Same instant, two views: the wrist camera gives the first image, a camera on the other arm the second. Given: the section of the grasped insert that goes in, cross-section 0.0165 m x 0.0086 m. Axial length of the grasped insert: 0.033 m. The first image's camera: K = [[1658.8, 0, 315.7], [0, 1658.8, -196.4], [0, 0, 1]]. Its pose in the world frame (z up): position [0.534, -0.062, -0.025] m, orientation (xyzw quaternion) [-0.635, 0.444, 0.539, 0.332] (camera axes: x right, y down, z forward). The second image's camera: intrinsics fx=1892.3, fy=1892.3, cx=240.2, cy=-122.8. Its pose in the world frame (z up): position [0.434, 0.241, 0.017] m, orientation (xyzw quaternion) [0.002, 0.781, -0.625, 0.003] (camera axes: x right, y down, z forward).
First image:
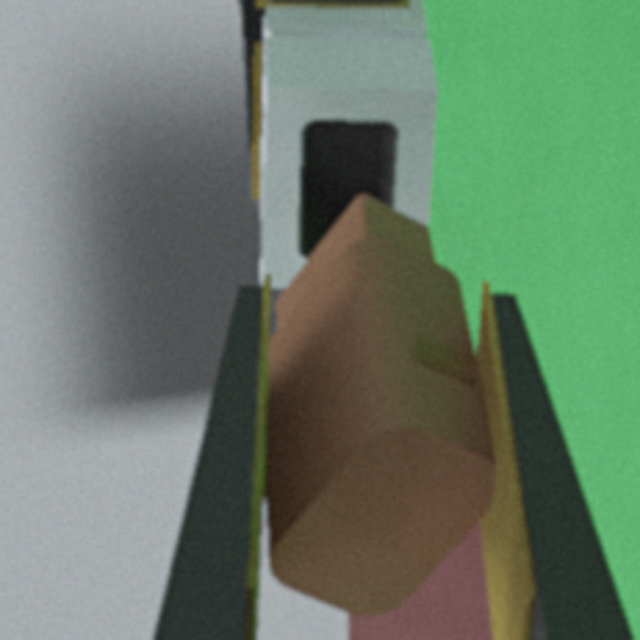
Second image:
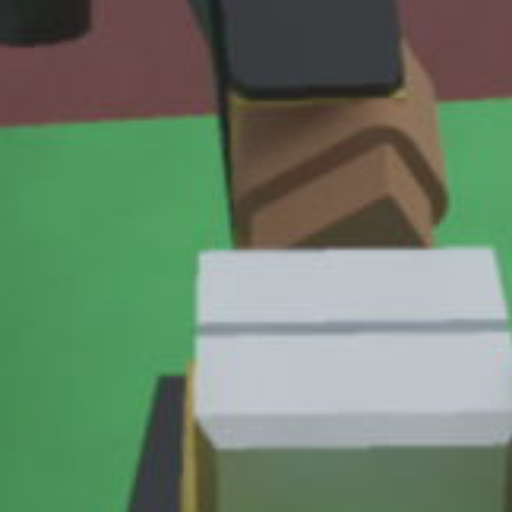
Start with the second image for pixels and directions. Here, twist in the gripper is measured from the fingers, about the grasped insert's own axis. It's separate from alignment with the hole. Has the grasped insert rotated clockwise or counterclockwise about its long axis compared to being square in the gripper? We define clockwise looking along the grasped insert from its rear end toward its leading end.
clockwise

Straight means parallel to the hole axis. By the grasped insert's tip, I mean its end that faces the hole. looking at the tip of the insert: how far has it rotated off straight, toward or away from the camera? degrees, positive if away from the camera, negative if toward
-2°

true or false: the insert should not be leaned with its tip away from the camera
false

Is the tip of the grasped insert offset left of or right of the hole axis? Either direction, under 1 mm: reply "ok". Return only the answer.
ok

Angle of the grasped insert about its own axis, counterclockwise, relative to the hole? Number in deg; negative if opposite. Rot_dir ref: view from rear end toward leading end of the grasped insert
-31

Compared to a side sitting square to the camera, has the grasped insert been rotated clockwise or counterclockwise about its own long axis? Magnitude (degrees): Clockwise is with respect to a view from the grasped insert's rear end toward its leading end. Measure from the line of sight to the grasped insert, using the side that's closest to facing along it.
29° clockwise
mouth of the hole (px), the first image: (347, 191)
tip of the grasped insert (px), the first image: (351, 262)
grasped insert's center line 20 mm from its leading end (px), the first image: (370, 408)
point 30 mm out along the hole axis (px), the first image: (361, 388)
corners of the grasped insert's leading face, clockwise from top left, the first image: (361, 192), (427, 225), (342, 329), (276, 298)
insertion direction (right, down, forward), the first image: [-0.03, -0.39, 0.92]
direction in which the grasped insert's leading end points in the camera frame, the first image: [-0.07, -0.42, 0.91]
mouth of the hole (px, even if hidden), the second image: (345, 334)
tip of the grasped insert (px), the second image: (341, 260)
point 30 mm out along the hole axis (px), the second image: (330, 160)
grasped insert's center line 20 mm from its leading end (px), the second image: (338, 158)
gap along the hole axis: 11.6 mm
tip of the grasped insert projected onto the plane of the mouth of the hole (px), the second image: (348, 334)
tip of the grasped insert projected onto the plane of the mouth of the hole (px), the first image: (346, 193)

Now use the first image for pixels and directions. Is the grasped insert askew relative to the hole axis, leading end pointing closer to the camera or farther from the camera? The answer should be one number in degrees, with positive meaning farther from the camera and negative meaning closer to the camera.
-2

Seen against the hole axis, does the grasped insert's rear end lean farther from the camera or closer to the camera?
farther
